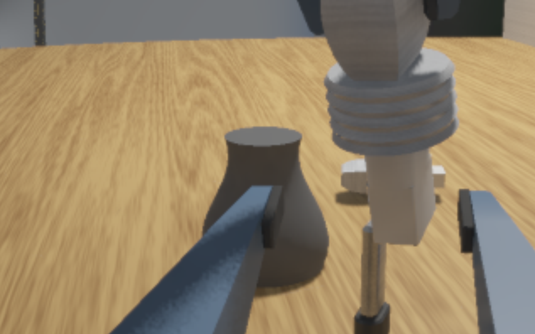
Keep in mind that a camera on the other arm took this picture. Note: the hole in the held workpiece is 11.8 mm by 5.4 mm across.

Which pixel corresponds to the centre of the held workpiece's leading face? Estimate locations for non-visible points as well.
[405, 225]
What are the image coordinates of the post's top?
[375, 220]
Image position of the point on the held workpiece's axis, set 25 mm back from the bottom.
[394, 124]
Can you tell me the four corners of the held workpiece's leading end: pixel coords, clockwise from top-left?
[394, 206], [436, 208], [418, 246], [372, 243]
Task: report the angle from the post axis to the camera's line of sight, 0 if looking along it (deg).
69 degrees
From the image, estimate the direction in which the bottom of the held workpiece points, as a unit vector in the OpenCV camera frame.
[0.11, 0.90, 0.42]
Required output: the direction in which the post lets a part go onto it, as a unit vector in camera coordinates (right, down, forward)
[-0.03, 0.96, 0.28]
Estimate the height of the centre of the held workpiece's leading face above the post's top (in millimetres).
3.1 mm
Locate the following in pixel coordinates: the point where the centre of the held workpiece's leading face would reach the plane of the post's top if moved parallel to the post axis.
[405, 238]
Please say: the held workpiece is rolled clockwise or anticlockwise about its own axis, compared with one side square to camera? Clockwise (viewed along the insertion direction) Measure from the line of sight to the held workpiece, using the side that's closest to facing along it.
clockwise
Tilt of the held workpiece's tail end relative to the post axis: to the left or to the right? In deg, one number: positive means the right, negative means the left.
-8
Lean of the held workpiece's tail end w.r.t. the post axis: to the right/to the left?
left
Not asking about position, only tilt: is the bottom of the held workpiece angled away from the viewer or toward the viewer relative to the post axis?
away
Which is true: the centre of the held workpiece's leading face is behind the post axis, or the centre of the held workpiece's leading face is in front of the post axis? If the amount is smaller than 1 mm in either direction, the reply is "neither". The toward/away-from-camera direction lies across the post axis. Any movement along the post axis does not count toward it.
in front
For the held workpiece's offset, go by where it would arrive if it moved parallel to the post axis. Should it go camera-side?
No.
